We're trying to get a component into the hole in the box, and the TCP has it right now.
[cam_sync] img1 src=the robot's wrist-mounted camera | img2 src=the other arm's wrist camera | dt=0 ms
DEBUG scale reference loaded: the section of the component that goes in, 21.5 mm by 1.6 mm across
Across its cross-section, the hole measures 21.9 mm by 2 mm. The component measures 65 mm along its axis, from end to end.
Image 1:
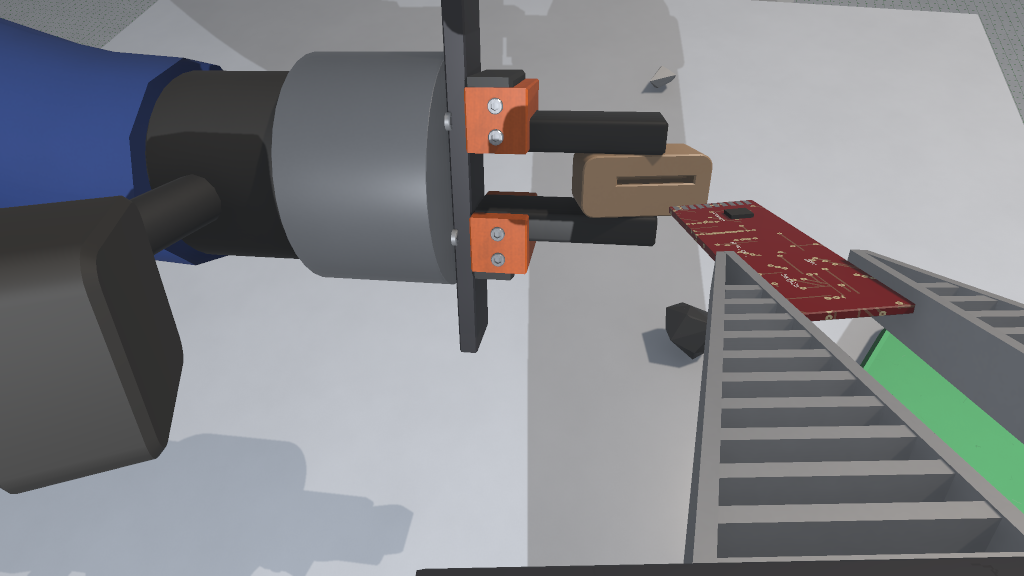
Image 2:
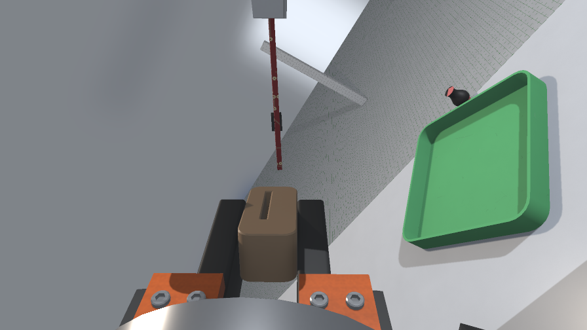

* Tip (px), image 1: (709, 206)
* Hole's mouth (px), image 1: (656, 180)
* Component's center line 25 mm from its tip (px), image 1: (746, 235)
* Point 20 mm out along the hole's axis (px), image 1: (680, 201)
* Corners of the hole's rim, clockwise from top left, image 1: (617, 178), (694, 176), (693, 183), (617, 185)
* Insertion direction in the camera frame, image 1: [-0.08, -0.43, 0.90]
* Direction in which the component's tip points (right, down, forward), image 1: [0.00, -0.40, 0.92]
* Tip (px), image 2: (278, 158)
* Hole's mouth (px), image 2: (266, 203)
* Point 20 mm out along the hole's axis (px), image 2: (264, 146)
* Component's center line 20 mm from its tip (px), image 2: (275, 102)
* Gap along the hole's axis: 13 mm
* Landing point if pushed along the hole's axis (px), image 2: (279, 191)
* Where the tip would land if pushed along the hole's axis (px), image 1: (692, 192)
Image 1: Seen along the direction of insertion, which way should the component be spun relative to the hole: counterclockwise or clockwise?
It should be spun clockwise.
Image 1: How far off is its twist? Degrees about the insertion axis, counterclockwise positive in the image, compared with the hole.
+5
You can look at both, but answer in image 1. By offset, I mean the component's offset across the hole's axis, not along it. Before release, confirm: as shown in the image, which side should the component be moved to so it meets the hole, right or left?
Left
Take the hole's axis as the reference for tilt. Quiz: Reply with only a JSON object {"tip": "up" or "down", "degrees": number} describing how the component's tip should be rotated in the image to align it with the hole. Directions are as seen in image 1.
{"tip": "up", "degrees": 2}
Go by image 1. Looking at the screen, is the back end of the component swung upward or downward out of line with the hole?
upward
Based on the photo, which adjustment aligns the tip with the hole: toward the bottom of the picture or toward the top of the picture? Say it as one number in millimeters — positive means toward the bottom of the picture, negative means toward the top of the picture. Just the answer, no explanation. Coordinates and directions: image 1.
-4
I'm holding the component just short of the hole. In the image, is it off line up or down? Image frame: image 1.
down
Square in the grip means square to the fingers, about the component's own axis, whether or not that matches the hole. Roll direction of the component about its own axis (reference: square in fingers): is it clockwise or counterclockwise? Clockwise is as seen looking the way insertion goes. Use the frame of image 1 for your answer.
Counterclockwise
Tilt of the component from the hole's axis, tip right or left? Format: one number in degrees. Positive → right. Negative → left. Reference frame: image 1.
+4
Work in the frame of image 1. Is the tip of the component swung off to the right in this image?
Yes.
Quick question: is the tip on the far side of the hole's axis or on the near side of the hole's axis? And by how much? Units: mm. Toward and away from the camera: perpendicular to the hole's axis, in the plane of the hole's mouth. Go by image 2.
11 mm to the far side
